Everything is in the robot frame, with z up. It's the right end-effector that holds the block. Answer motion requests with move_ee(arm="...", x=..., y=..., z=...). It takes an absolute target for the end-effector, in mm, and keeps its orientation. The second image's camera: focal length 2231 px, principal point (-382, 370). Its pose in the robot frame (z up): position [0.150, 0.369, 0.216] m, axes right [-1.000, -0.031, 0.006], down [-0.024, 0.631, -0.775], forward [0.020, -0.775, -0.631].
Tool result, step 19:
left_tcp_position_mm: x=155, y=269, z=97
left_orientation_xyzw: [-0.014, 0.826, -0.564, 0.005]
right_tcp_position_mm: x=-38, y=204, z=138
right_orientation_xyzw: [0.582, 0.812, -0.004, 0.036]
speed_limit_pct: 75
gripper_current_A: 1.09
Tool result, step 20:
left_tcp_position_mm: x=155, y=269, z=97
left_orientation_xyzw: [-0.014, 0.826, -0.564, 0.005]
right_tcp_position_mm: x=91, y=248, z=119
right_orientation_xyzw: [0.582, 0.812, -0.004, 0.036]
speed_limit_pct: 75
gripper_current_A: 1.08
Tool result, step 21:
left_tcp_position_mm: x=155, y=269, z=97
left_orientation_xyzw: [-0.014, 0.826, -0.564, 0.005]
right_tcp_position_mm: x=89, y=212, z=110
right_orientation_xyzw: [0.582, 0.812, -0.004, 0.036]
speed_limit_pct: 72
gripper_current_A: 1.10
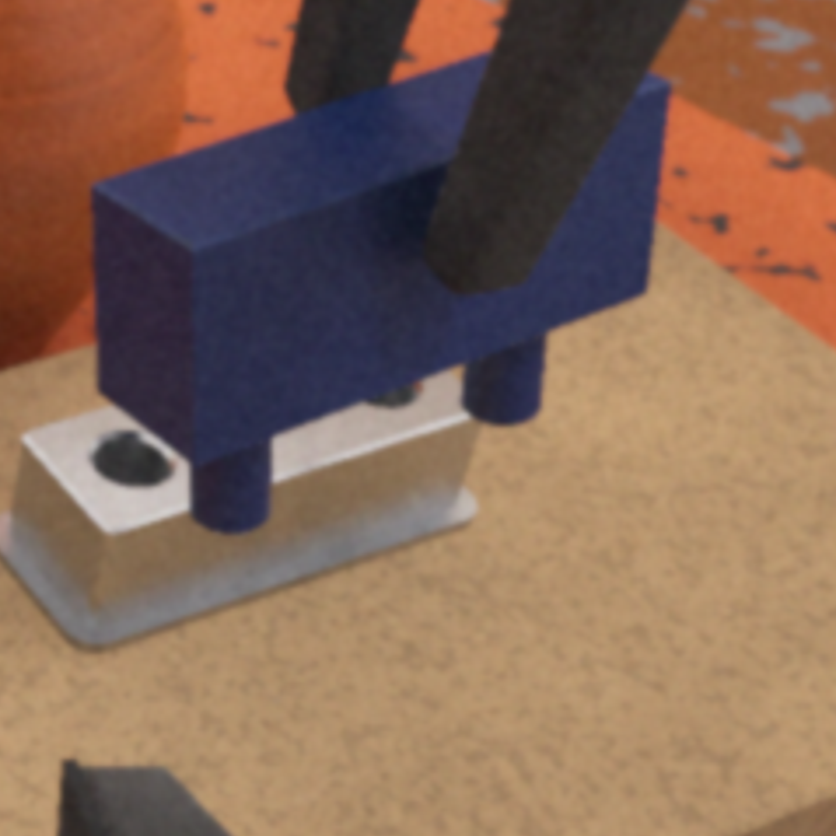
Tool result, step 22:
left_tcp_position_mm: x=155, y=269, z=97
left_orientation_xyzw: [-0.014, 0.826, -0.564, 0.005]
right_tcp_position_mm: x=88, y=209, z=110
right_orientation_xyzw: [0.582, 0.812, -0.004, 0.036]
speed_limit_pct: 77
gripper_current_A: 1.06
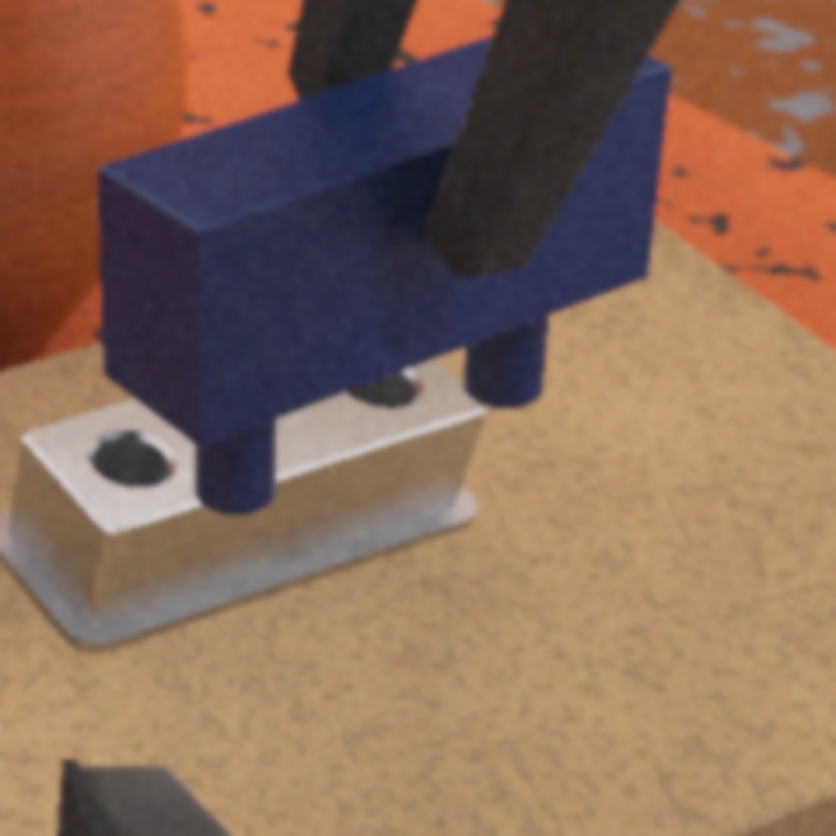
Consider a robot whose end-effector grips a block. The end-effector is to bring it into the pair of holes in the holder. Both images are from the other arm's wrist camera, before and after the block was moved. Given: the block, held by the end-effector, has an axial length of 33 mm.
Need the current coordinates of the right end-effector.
x=88, y=209, z=110
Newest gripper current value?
1.06 A
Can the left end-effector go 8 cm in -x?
move_ee(arm="left", x=75, y=269, z=97)
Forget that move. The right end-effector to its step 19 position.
move_ee(arm="right", x=-38, y=204, z=138)
